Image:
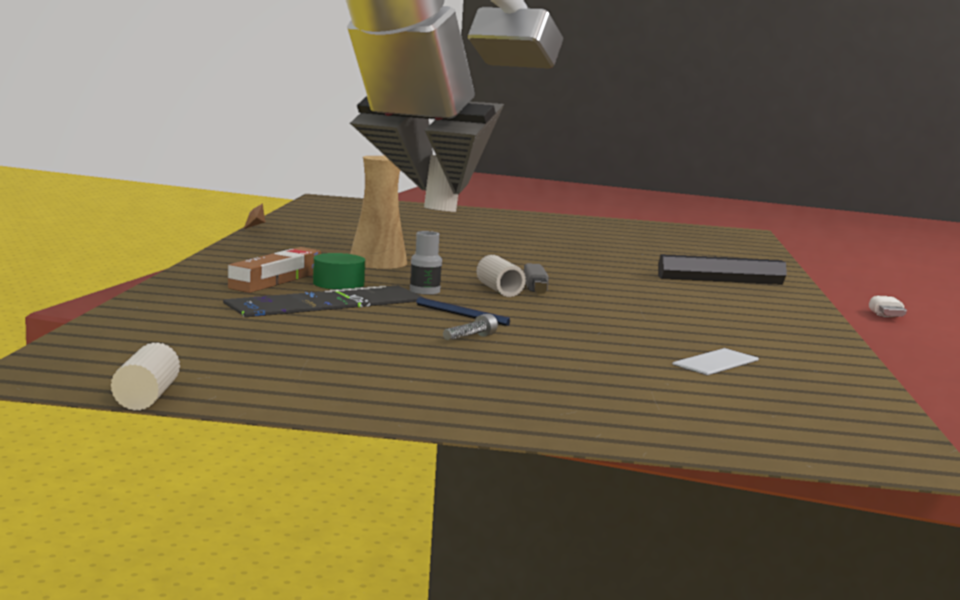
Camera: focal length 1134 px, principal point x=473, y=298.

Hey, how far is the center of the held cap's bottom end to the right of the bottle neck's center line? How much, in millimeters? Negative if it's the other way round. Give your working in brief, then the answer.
Leading end at x=440, y=209, bottle neck at x=428, y=233
Gap along the axis ≈ 14.5 mm
Pushed straight on, it lands at x=438, y=232
Its miss has a component of 10.6 px to the right
Scale that way ≈ 1.66 px/mm
Offset = 10.6 / 1.66 = 6.4 mm
Answer: 6.4
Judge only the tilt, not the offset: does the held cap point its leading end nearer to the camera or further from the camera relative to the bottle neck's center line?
nearer
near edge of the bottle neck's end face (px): x=427, y=235
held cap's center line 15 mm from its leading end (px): x=443, y=184
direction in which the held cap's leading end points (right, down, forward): [-0.13, 0.98, 0.13]
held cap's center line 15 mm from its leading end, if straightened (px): x=441, y=184
